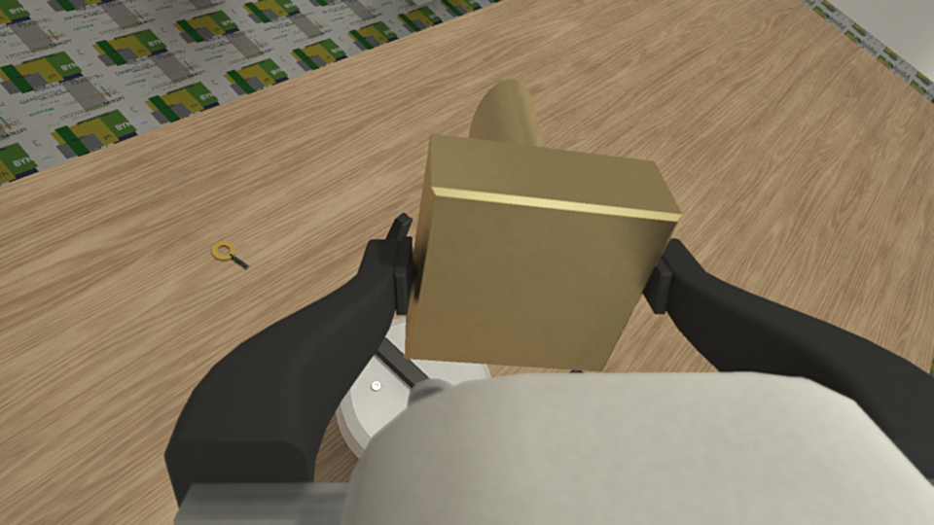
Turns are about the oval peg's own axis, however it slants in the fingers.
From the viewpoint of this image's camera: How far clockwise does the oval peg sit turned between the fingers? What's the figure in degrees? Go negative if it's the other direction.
9
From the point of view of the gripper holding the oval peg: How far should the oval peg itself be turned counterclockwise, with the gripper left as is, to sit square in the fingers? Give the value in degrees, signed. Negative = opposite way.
9
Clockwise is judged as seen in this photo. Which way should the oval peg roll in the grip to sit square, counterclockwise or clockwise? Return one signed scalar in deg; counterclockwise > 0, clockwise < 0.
9
